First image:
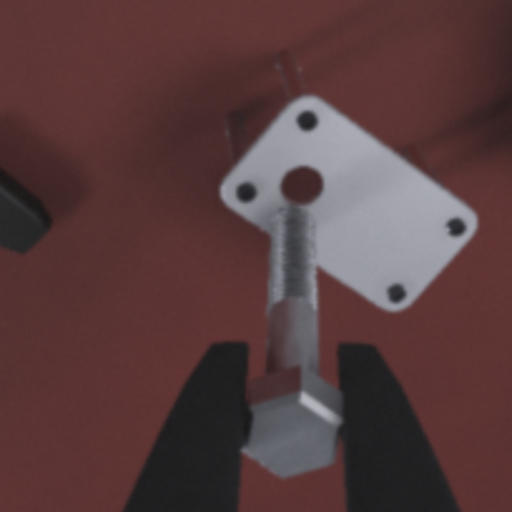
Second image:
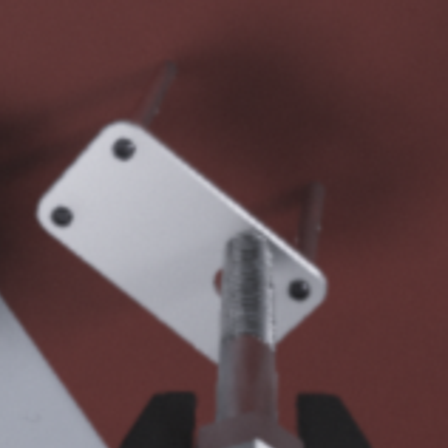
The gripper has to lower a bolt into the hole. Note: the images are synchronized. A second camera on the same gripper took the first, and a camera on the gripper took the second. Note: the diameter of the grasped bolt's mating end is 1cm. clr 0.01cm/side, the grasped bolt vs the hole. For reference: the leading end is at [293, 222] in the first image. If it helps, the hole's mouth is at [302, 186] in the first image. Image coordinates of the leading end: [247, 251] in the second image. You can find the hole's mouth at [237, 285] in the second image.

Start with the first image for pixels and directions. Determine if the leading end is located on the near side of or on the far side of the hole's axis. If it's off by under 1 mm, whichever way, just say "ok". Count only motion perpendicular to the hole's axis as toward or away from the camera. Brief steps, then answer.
The first image: leading end at [293, 222], hole at [302, 186]
The second image: leading end at [247, 251], hole at [237, 285]
Let g be the gap along the axis, d the offset away from the first image's camera, and s the offset to the right in the first image
s ≈ -4.2 mm
In the first image it looks 7.3 mm out along the axis: 0.5 g + 0.87 d + 0.02 s = 7.3
In the second image it looks -6.8 mm out along the axis: 0.59 g - 0.72 d + 0.35 s = -6.8
Solving: g = 0.8 mm, d = 8.0 mm
Final answer: Far side
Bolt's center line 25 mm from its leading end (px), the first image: [292, 291]
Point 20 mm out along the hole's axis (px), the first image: [316, 233]
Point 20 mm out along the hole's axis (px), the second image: [221, 348]
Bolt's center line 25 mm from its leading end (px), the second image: [247, 328]
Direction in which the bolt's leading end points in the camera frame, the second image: [0.01, -0.30, 0.95]
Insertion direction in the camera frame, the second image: [0.15, -0.32, 0.93]
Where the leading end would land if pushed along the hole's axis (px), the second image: [247, 249]
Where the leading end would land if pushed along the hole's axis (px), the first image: [292, 221]
